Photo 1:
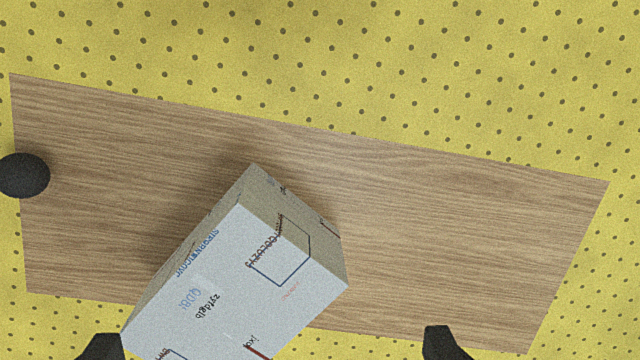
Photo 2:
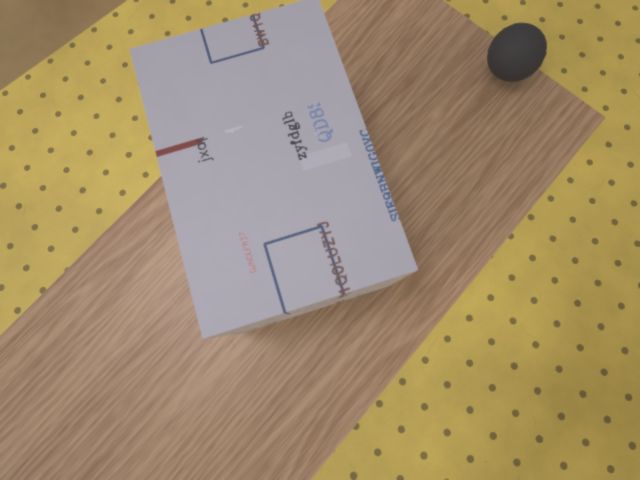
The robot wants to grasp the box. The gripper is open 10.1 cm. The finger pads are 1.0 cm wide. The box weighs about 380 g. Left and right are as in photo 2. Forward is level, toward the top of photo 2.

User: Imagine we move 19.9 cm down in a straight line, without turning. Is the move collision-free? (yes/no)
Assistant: yes
